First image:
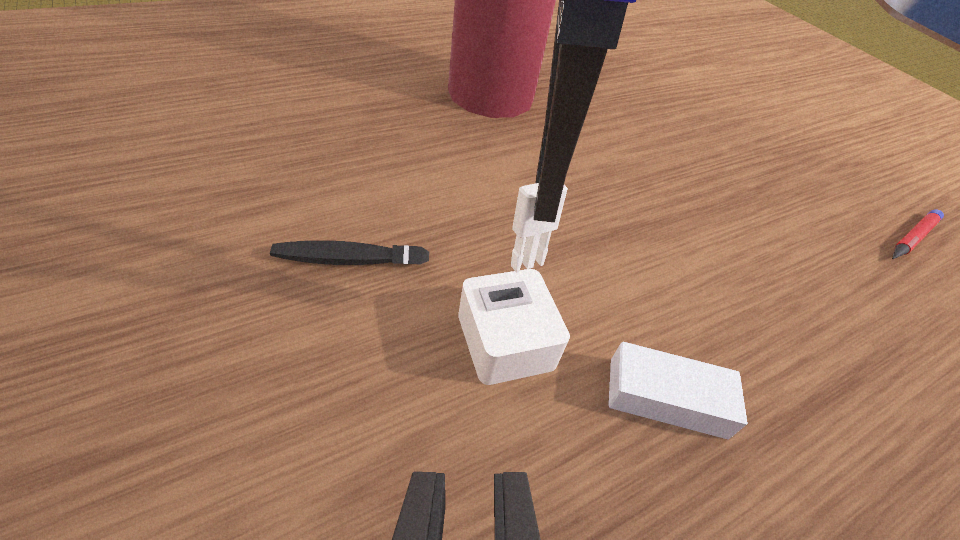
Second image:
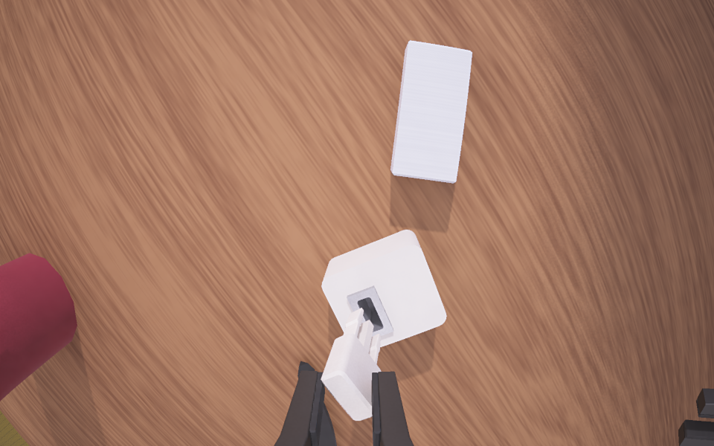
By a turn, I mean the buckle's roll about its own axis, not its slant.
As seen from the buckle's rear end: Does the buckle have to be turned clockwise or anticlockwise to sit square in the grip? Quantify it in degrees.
clockwise, 31.9°
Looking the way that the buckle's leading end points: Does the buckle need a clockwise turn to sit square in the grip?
yes
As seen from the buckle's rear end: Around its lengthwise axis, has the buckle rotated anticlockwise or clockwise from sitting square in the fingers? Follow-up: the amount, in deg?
anticlockwise, 31.9°
